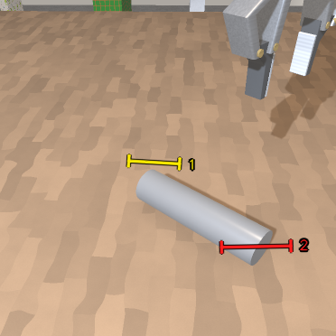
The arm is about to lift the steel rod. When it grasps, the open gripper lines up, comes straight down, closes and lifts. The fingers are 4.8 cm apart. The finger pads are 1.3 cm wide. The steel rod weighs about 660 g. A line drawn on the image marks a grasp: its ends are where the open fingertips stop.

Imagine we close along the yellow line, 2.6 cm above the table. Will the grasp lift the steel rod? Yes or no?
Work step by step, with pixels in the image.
Open fingertips: (128, 160) and (179, 163)
Way in: clear.
Between the pads: nothing. They close 0.7 cm to the side of it.
Answer: No
